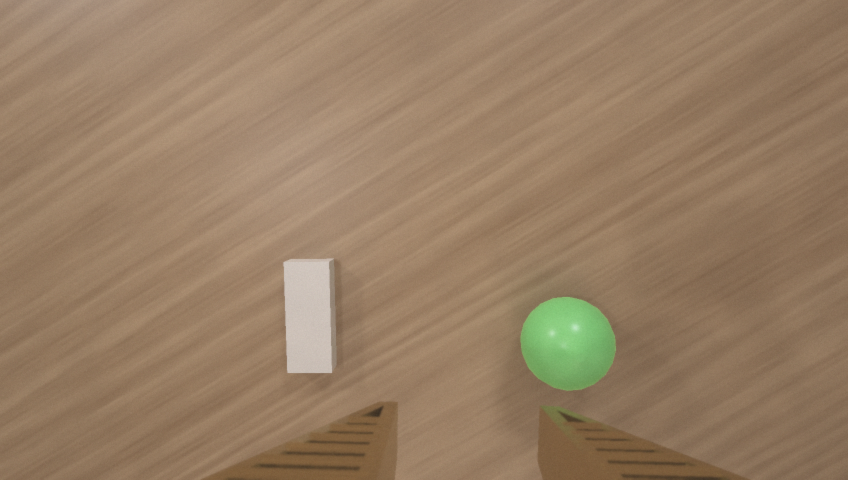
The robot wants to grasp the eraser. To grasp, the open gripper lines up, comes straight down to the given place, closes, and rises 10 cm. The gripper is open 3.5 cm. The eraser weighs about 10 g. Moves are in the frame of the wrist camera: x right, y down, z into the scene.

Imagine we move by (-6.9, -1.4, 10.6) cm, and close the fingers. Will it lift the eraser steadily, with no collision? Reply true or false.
false

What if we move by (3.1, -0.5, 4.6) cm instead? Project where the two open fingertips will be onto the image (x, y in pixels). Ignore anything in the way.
(496, 362) and (598, 365)

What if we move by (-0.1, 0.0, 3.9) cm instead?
(399, 383) and (506, 386)
